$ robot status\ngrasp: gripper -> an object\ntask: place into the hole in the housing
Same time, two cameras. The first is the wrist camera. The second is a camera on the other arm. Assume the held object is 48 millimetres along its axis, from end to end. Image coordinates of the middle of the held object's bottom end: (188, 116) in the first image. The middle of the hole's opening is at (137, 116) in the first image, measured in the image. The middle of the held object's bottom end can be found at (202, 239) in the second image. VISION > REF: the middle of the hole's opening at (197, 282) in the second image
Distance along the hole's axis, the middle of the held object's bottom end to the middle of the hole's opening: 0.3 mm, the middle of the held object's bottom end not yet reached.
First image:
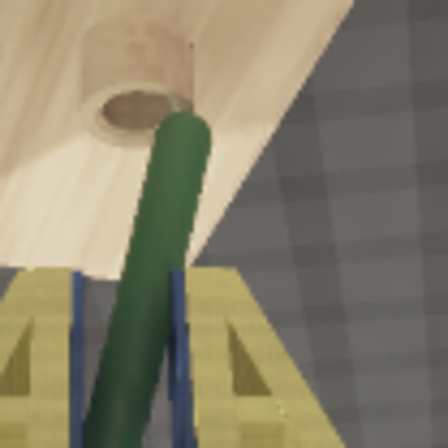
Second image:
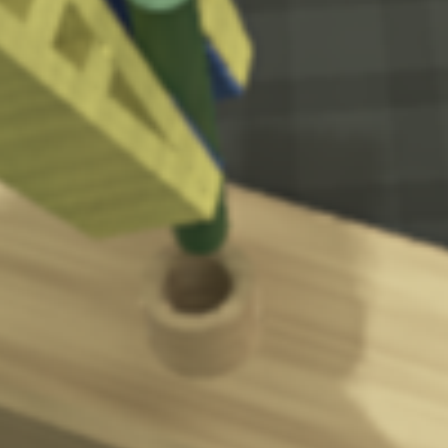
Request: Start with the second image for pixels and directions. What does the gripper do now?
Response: Swing the object's rear end 13 degrees away from the viewer, pivoting on its tip. Shift the object 1.1 mm to the left and 4.8 mm toward the viewer. Then guide it straight in.
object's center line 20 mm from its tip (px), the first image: (145, 302)
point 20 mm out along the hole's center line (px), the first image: (140, 300)
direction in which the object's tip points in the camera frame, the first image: [0.22, -0.90, 0.37]
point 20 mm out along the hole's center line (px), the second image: (174, 145)
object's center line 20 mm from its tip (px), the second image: (186, 143)
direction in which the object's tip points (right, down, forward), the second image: [0.01, 0.53, 0.85]
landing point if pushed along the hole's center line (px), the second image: (202, 240)
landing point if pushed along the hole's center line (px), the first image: (188, 113)
